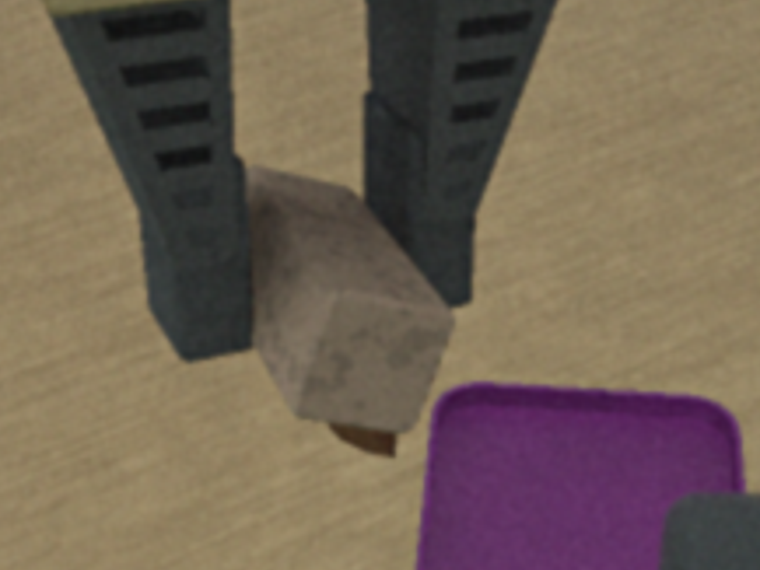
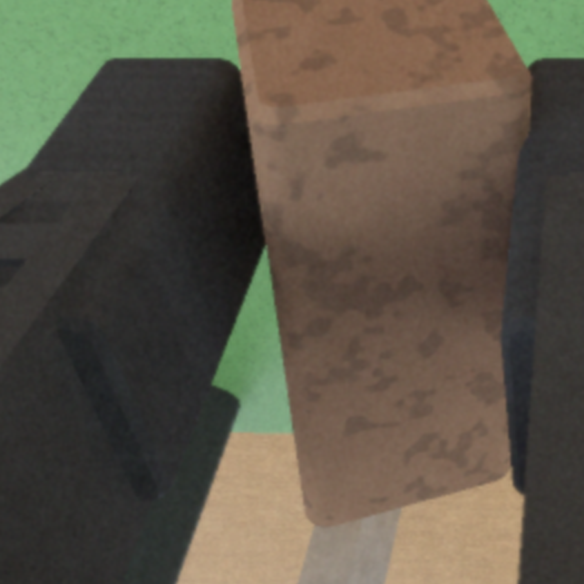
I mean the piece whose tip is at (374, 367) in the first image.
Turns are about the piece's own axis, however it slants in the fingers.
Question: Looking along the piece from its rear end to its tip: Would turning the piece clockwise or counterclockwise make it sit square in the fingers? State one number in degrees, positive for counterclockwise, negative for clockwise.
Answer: -21

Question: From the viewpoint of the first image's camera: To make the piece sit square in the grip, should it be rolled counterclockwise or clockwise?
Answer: Counterclockwise

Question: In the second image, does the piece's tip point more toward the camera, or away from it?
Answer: Away

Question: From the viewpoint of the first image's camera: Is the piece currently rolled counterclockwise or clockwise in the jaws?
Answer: Clockwise
